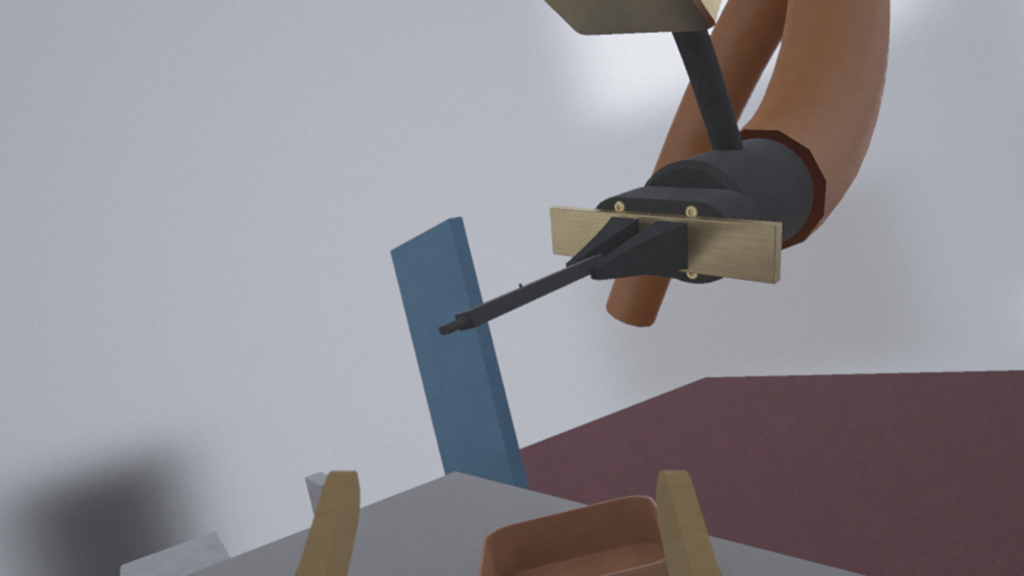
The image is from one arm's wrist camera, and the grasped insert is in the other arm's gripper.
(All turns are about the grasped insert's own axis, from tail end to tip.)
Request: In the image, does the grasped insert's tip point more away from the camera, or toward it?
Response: Toward
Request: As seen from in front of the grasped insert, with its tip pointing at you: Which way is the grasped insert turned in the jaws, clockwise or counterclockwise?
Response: Counterclockwise
